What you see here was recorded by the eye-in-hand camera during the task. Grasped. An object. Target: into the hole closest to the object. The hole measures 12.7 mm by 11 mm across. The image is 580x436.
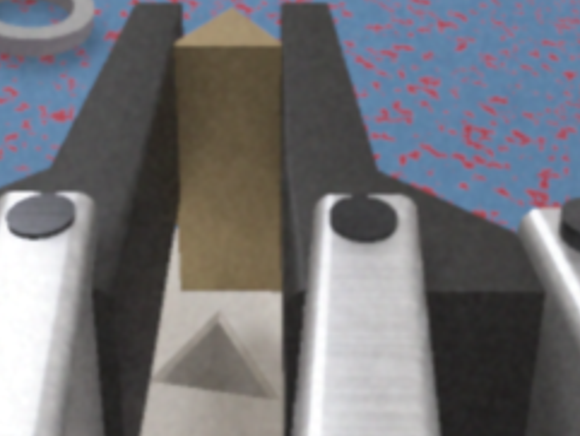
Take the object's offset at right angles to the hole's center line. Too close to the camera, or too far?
Too far.

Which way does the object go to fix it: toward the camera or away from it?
Toward the camera, 7.0 mm.

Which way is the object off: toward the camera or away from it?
Away from the camera, 7.0 mm.

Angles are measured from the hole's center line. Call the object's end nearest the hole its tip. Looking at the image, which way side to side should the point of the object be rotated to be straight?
Left
